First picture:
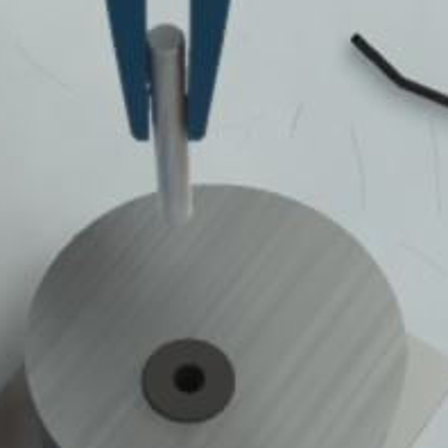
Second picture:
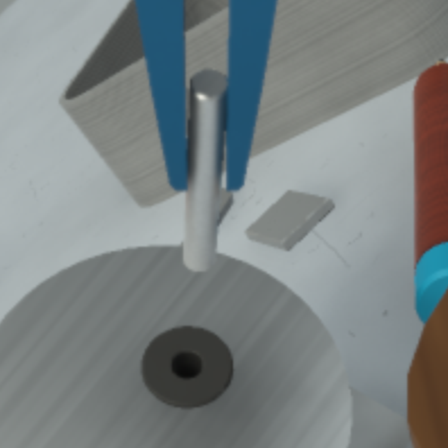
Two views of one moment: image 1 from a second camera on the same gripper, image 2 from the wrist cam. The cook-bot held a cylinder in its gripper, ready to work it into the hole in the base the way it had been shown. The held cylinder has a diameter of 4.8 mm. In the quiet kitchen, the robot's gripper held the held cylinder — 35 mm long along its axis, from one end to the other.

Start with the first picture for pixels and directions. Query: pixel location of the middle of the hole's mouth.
[188, 378]

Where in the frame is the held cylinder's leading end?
[175, 213]

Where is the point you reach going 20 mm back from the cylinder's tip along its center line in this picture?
[170, 121]

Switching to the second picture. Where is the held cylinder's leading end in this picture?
[199, 259]

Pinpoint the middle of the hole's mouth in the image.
[187, 364]

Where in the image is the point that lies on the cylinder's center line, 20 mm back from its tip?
[204, 166]

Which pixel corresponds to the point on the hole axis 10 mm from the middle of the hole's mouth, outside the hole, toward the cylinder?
[186, 332]

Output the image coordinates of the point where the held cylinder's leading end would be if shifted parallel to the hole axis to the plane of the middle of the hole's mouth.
[200, 394]

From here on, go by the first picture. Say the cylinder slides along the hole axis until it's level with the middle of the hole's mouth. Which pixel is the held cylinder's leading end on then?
[174, 347]

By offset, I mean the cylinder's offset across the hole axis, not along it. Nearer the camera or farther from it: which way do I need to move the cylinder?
Nearer the camera.

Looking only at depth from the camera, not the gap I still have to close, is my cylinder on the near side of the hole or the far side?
It's on the far side.

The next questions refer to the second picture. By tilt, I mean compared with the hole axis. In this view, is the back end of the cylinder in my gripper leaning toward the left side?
No

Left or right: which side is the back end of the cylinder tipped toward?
Right
